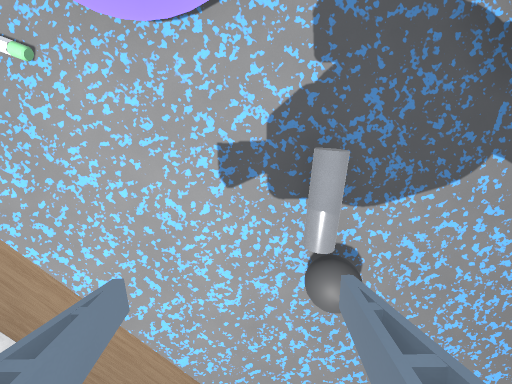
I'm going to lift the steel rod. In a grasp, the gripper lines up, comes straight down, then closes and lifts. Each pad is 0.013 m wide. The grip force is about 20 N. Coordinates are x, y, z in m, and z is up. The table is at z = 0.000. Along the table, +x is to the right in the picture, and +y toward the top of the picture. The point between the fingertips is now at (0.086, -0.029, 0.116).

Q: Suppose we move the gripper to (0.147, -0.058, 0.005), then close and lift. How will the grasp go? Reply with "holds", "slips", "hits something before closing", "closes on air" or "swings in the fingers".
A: holds

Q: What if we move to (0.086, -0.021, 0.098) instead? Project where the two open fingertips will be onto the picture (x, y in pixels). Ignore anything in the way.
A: (146, 248) and (327, 245)

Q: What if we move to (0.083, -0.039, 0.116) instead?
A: (123, 318) and (330, 315)
